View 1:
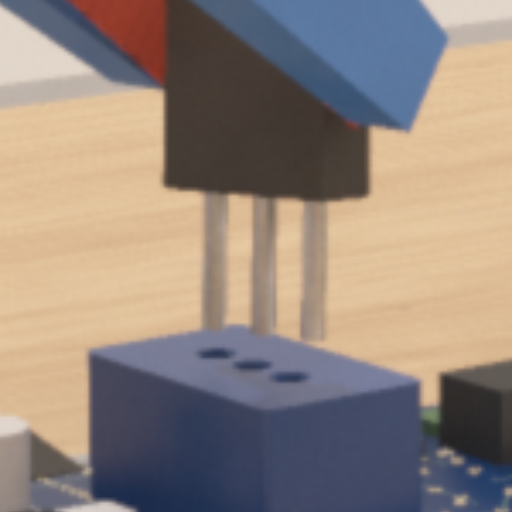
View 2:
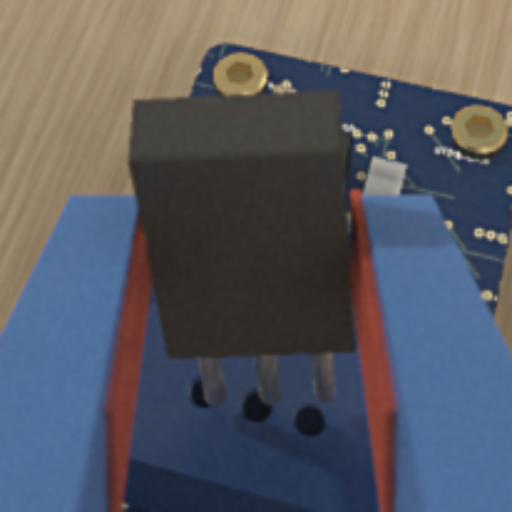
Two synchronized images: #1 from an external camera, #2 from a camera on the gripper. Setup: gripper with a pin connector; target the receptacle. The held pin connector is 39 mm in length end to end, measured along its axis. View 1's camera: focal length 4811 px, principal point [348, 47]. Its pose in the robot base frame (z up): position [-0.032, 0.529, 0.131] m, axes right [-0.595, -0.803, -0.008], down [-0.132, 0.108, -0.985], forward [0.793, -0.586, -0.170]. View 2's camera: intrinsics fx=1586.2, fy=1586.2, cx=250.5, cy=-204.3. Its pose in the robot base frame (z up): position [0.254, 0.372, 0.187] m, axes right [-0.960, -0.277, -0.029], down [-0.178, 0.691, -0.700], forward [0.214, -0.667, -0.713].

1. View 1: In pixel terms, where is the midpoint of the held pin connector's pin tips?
[262, 334]
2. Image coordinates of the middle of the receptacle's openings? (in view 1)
[252, 365]
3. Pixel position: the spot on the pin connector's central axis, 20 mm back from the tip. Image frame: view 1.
[267, 84]
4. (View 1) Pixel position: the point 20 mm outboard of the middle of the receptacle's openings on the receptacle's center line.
[249, 120]
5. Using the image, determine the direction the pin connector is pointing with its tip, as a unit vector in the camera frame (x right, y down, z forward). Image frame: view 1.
[-0.02, 1.00, 0.05]
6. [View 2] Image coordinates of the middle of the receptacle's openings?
[257, 405]
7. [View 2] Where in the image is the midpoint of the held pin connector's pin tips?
[270, 394]
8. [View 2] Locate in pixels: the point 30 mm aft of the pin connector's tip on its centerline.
[244, 195]
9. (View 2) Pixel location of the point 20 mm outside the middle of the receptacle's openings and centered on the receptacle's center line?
[251, 305]
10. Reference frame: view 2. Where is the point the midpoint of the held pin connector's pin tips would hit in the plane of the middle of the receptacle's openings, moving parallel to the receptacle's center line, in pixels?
[271, 407]
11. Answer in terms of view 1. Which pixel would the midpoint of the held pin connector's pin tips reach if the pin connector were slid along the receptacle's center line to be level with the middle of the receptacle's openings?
[263, 367]
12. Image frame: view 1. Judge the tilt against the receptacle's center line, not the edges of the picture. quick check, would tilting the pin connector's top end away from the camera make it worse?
yes
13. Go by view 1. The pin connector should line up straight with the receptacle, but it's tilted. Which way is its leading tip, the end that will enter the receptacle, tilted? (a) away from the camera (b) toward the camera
b
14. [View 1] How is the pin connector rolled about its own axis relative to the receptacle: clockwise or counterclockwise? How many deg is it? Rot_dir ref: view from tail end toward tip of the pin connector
counterclockwise, 16°
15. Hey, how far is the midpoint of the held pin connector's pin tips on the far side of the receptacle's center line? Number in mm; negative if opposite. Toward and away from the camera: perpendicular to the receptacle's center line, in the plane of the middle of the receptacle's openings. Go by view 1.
-0.9
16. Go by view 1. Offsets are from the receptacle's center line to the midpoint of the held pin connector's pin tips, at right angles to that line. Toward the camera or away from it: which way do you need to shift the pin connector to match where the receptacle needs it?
Away
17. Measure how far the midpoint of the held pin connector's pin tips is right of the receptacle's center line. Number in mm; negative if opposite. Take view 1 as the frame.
0.9
